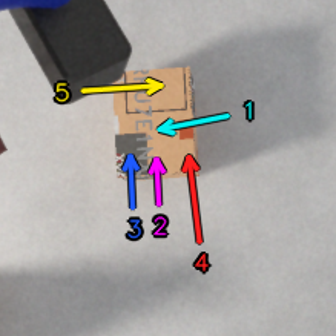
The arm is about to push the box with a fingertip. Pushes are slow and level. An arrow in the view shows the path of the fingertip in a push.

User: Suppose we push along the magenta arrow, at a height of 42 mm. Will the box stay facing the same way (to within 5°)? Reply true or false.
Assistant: true
